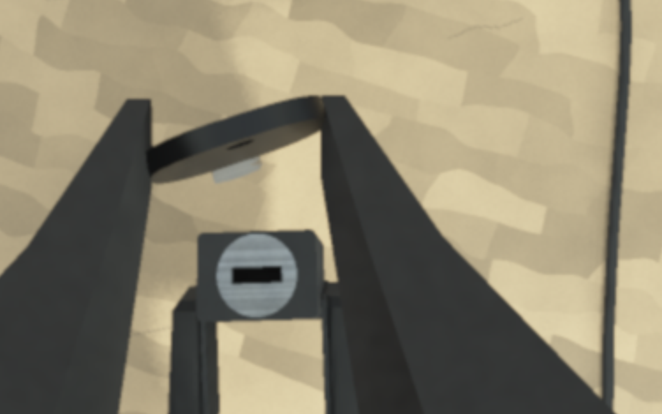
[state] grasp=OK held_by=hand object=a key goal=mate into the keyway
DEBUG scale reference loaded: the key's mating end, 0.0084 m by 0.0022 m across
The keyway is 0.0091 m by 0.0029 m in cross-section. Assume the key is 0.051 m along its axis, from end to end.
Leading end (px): (237, 171)
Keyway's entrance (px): (256, 275)
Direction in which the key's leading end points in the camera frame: [-0.07, 0.28, 0.96]
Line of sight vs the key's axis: 6°
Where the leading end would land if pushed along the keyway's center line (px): (247, 182)
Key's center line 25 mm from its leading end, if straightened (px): (217, 150)
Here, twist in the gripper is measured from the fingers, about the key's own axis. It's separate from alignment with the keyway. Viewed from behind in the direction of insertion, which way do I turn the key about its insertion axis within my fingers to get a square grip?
Clockwise
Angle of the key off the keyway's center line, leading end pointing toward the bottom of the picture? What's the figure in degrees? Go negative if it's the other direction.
-1
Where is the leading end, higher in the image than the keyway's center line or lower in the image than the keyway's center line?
Higher
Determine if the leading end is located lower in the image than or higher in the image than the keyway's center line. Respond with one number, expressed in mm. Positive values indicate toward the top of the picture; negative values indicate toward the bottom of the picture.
16
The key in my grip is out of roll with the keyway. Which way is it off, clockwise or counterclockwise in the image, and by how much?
Counterclockwise, by 17°.
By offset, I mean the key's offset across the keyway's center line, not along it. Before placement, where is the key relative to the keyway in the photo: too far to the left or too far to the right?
It's too far to the left.
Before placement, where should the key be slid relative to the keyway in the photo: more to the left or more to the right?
It should be slid more to the right.
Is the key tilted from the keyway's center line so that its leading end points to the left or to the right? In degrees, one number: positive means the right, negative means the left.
-7
